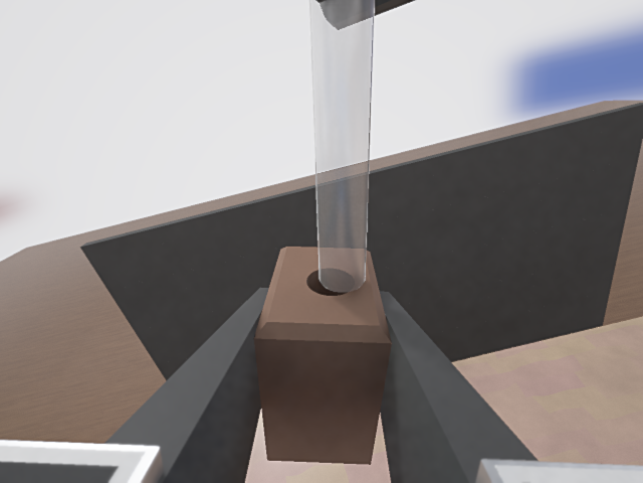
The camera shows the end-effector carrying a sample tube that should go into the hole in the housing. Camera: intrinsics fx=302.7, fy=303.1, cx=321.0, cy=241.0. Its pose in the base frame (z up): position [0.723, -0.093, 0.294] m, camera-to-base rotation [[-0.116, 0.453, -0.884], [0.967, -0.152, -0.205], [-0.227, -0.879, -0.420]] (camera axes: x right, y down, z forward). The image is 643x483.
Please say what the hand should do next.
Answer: Swing the sample tube's tail end 3° to the right and 3° toward the viewer, pivoting on its tip. Shift the sample tube 3.0 mm to the left. Then guide it straight in.

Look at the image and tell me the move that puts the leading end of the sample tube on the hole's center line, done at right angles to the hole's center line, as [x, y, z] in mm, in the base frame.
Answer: [-0.2, -2.9, 0.7]

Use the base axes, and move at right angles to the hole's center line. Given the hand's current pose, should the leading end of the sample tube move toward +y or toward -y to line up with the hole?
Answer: -y

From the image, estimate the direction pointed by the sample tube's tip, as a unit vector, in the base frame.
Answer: [0.05, -0.19, -0.98]
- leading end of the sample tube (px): (342, 280)
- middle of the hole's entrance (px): (330, 281)
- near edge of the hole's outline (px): (329, 295)
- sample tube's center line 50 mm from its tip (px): (341, 55)
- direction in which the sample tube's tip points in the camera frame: [0.03, 0.91, 0.40]
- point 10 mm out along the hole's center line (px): (331, 247)

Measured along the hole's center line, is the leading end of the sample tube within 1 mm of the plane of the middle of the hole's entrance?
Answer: yes
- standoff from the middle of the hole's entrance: 0.5 mm
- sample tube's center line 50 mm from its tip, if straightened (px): (356, 53)
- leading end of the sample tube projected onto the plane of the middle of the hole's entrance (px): (342, 282)
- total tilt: 4°
